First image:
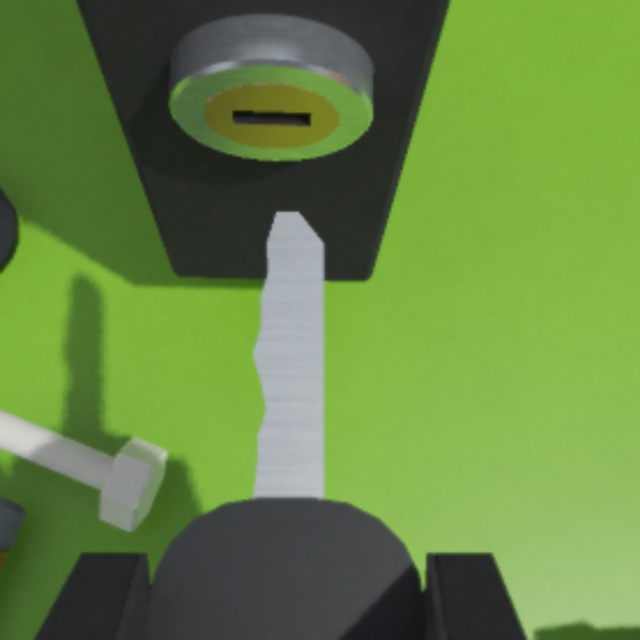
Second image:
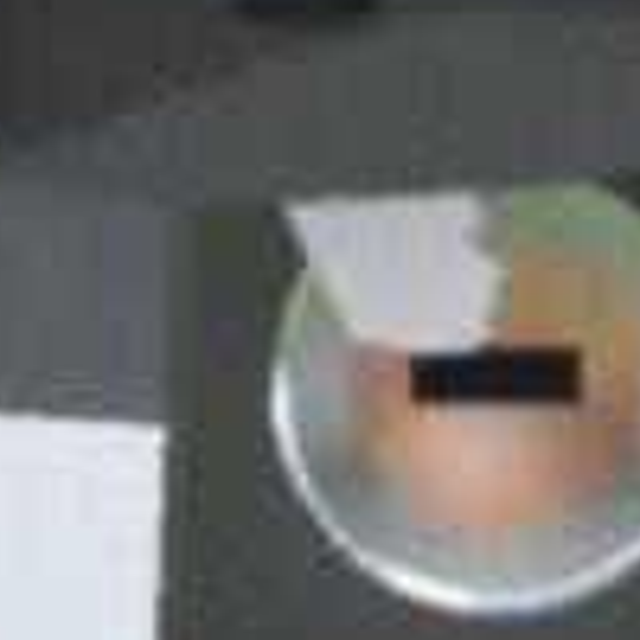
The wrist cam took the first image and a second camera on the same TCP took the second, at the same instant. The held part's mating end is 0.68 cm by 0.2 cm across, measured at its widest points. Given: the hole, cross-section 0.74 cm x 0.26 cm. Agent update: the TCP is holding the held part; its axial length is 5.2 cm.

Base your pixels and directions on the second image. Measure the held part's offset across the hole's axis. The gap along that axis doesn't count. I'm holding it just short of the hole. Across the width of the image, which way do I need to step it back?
To the right.
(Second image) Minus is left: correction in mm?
1.6 mm
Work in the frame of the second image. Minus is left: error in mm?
-1.6 mm
